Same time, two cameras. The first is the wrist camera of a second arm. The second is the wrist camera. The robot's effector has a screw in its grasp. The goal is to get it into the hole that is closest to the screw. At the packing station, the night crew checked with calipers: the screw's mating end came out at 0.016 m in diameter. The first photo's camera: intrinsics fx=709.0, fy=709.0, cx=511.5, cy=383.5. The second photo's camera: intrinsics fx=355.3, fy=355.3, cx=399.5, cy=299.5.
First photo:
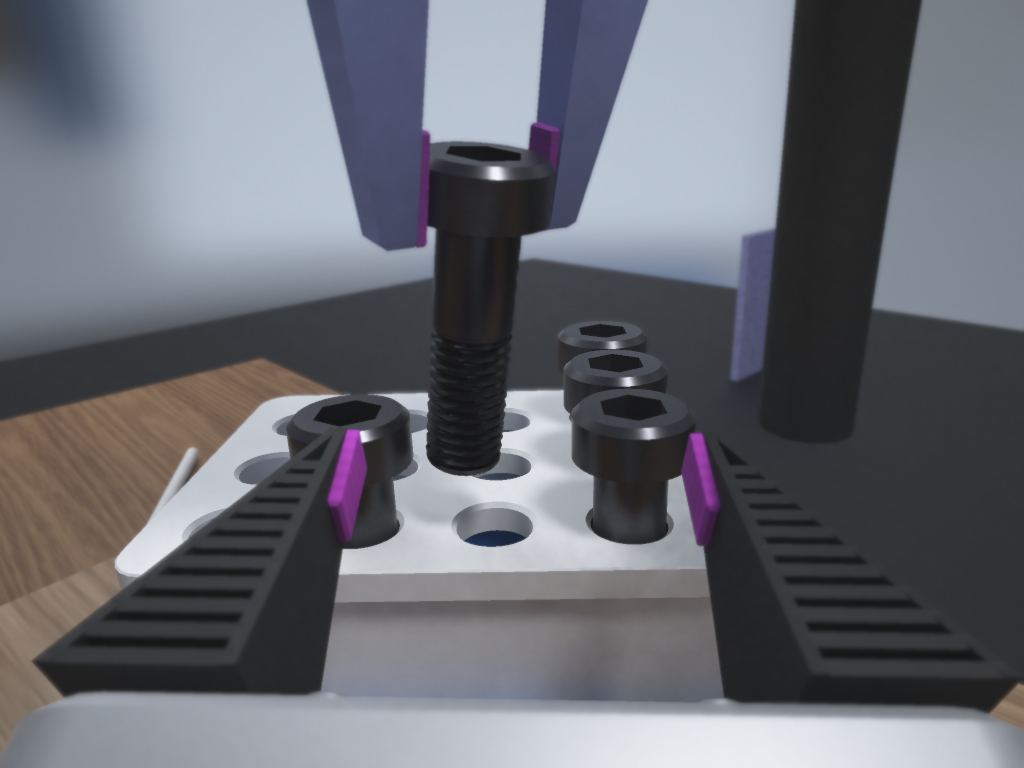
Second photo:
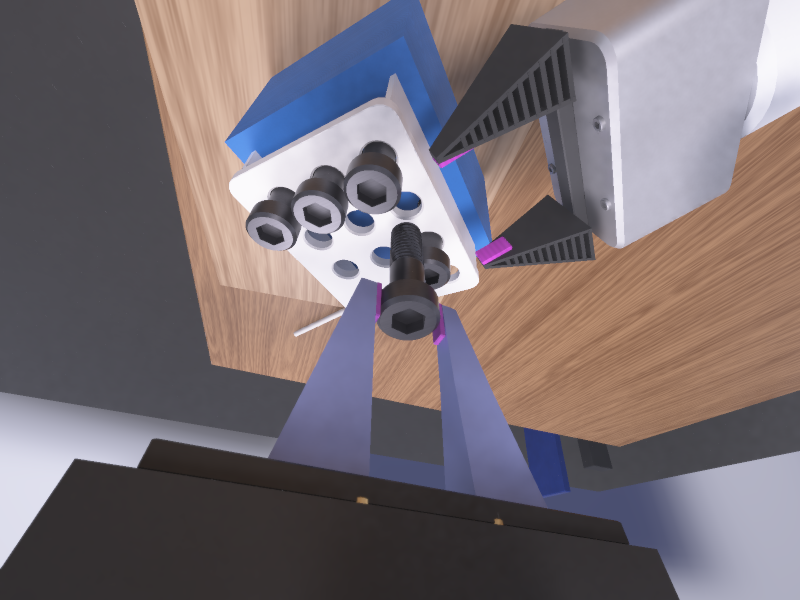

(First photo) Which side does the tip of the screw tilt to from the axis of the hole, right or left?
left
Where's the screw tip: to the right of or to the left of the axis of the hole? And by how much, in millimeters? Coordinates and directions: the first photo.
6.0 mm left
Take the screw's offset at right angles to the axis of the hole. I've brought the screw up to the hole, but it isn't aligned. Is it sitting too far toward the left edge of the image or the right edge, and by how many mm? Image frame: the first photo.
The left edge, 6.0 mm
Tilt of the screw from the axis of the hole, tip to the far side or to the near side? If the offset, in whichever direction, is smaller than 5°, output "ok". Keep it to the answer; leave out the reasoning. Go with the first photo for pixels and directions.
far side
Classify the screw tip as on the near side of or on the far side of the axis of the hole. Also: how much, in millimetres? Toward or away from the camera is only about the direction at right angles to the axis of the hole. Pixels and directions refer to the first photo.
2.5 mm to the far side
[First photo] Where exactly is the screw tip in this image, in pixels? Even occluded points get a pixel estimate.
[463, 455]
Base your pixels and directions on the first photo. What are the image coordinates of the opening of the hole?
[494, 522]
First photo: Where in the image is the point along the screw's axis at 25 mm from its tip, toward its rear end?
[470, 348]
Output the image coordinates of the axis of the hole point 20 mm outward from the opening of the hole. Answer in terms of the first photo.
[491, 437]
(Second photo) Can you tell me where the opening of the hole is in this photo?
[406, 206]
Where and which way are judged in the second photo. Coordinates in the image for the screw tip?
[406, 234]
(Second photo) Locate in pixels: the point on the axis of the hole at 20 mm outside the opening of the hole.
[403, 231]
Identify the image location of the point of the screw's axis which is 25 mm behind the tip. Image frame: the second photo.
[406, 264]
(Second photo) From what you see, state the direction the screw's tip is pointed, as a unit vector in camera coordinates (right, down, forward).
[0.00, -0.67, 0.74]
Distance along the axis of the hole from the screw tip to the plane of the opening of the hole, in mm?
15.0 mm
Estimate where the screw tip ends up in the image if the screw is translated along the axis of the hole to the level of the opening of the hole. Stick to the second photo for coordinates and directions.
[407, 215]
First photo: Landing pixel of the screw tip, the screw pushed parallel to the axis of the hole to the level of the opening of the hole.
[466, 518]
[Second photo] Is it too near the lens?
No
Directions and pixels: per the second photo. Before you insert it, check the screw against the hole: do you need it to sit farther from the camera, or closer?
Closer
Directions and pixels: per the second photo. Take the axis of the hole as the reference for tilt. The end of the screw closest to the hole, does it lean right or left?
It leans left.
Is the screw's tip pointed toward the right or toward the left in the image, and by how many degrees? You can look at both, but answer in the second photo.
Toward the left, 4°
